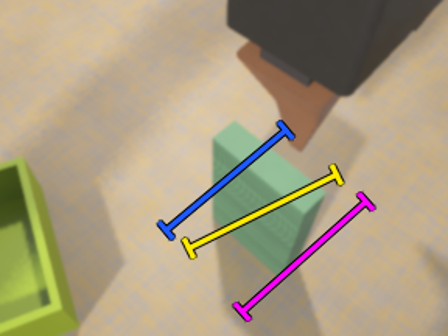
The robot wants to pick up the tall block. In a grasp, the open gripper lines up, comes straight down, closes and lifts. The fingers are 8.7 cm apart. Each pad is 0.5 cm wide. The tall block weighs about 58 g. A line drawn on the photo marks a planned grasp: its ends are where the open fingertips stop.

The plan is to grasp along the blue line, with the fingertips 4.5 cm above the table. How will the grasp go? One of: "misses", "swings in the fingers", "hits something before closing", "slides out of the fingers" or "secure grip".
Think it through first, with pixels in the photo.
Open fingertips: (166, 230) and (285, 130)
Way in: clear.
The fingers overlap it by 3.6 cm from their tips.
Width at the pads: 1.4 cm
Once gripped, the pads press on it head-on.
Weight: about 58 g
Center of mass: (259, 207), 2.1 cm horizontally from the middle of where it's gripped
The pads can hold that.
Answer: secure grip
